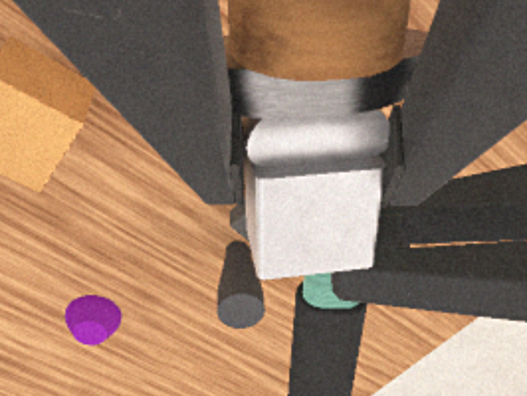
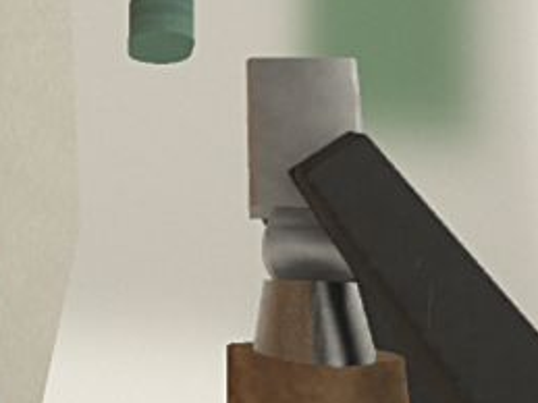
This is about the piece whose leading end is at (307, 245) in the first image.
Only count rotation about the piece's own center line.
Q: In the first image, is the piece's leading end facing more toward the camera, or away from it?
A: away

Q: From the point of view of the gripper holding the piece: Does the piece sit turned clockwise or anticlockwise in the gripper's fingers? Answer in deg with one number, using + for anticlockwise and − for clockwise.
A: 10

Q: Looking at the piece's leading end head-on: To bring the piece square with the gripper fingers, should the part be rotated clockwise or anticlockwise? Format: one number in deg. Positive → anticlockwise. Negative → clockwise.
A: 10

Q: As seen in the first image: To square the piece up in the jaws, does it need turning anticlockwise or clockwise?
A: clockwise
